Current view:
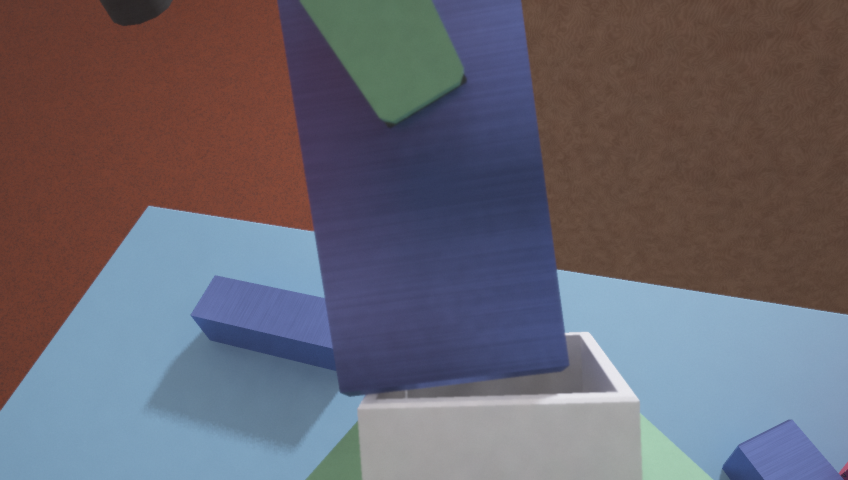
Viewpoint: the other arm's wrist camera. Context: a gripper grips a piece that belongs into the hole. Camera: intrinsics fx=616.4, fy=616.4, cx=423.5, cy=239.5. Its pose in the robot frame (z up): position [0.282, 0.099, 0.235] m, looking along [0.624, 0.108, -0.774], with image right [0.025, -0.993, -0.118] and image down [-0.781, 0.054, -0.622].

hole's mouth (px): [492, 362]
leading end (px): [456, 355]
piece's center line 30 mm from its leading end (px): [423, 123]
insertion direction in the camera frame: [0.06, 1.00, 0.08]
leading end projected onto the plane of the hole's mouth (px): [457, 364]
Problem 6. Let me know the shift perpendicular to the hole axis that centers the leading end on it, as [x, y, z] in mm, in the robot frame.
[0.3, -4.6, -0.3]
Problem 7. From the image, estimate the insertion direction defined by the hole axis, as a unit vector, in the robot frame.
[-0.73, 0.00, -0.69]
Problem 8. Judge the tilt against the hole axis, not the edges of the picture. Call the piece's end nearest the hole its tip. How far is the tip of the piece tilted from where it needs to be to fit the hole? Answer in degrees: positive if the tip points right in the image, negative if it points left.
+5°
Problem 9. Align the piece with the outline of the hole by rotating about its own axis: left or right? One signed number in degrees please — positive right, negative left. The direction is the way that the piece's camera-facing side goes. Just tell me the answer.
-1
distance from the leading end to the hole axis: 0.0046 m
